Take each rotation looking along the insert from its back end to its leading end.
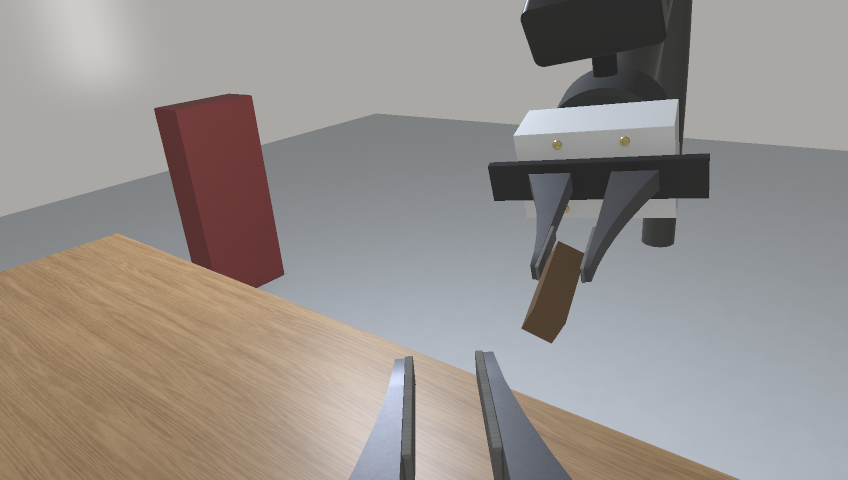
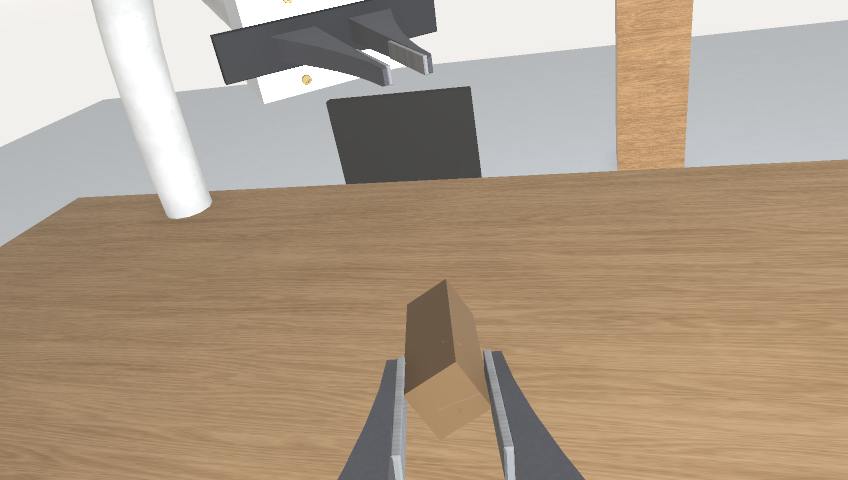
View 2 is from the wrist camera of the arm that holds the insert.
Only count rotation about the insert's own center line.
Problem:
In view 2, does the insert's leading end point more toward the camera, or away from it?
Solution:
away
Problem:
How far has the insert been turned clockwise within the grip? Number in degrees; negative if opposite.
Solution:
-31
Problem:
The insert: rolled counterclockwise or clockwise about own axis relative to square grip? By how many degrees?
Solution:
counterclockwise, 31°
